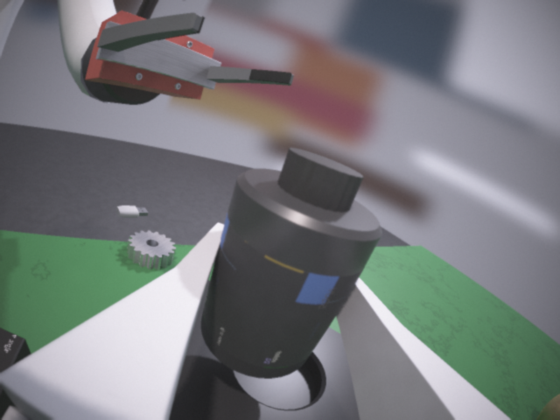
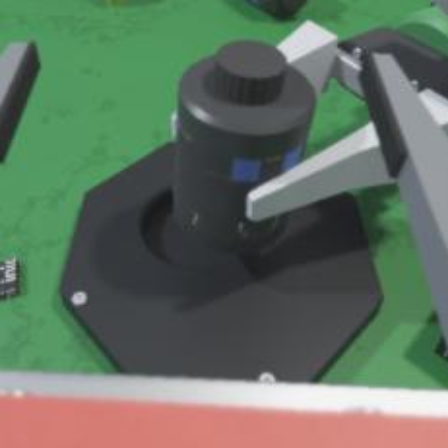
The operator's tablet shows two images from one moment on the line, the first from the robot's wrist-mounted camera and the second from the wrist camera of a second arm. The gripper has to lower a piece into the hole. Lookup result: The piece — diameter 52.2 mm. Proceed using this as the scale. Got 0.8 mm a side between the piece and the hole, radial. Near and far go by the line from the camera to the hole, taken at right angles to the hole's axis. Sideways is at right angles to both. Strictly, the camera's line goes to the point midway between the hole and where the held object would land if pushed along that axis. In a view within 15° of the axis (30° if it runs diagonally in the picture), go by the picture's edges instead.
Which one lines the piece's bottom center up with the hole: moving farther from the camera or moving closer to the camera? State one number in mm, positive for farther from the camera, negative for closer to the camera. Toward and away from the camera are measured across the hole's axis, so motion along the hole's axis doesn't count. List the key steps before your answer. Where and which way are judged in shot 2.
Shot 2: bottom at (229, 209), hole at (194, 221)
Shot 1: bottom at (256, 333), hole at (280, 367)
Let g be the gap along the axis, d the offset away from shot 2's camera, and s the offset to the right in shot 2
s ≈ 16.9 mm
In shot 2 it looks 4.8 mm out along the axis: 0.65 g + 0.76 d - 0.04 s = 4.8
In shot 1 it looks -17.9 mm across the axis (right is positive): 1.0 d - 0.1 s = -17.9
Solving: g = 27.4 mm, d = -16.2 mm
=> 16.2
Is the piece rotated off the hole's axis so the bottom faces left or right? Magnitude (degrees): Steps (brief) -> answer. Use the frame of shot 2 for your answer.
Bottom at (229, 209)
50 mm back along its center line: (241, 126)
If it were straight, that would be at (232, 125)
The difference has a component of 9.0 px right
At about 2.52 px/mm, that's 9.0 / 2.52 = 3.6 mm
Its upper end leans asin(3.6 / 50) = 4° that way, so its bottom points left
=> 4° left
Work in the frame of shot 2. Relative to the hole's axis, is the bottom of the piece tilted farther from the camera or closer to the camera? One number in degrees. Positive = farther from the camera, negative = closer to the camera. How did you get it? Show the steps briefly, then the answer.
If it were straight, the piece would be seen about 42° from end-on
It's seen about 42° from end-on
Its upper end leans 42 - 42 = 0°
=> 0
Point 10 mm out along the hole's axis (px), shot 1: (287, 356)
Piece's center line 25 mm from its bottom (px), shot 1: (272, 295)
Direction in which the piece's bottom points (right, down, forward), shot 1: [-0.31, 0.88, 0.35]
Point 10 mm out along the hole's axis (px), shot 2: (194, 208)
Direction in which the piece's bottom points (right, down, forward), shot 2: [-0.04, 0.78, 0.63]
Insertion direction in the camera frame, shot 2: [0.03, 0.78, 0.62]
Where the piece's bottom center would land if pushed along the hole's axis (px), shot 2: (228, 247)
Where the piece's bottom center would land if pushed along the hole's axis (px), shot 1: (240, 366)
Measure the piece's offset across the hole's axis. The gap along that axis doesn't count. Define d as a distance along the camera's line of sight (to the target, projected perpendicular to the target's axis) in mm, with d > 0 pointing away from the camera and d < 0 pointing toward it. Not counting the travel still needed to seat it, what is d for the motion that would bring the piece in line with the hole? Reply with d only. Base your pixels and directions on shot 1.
13.5
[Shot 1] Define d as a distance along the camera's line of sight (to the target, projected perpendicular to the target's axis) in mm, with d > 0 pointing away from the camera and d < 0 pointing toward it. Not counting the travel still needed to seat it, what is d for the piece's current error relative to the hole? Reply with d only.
-13.5
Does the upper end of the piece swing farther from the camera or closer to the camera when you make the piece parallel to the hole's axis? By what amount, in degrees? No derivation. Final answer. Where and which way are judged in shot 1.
4° farther
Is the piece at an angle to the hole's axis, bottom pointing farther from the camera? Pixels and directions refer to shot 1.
Yes
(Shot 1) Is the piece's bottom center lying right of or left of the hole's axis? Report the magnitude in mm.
19.2 mm left
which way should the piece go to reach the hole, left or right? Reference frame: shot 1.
right
